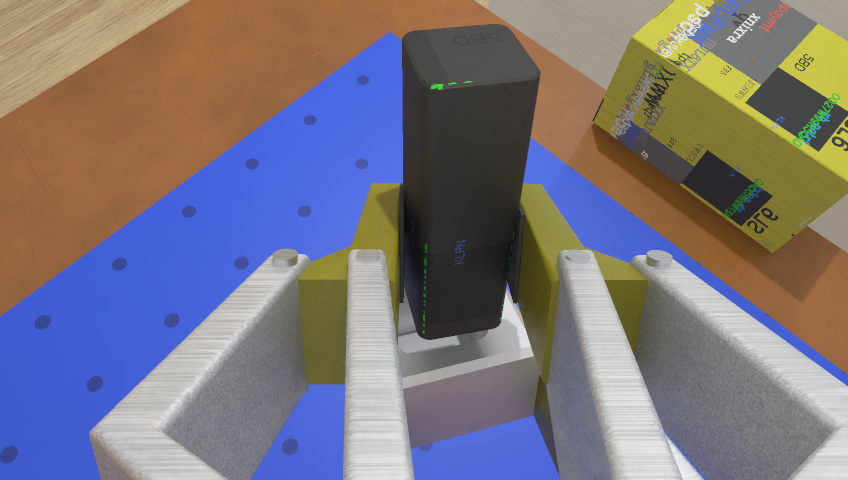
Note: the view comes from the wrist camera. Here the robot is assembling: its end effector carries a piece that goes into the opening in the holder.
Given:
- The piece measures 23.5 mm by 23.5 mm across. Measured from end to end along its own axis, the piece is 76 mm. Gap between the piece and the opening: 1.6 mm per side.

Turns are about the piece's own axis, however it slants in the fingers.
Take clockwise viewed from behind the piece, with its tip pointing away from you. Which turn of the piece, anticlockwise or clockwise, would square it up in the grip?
clockwise
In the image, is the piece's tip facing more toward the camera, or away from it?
away
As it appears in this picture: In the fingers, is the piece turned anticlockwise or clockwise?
anticlockwise
